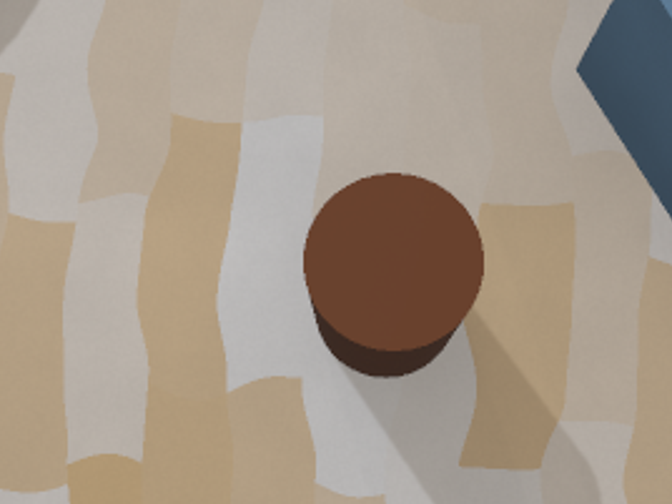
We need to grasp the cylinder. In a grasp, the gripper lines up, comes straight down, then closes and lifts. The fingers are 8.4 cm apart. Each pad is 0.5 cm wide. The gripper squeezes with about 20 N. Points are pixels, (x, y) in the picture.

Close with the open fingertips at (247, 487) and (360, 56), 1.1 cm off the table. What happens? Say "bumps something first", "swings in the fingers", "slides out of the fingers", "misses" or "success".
slides out of the fingers
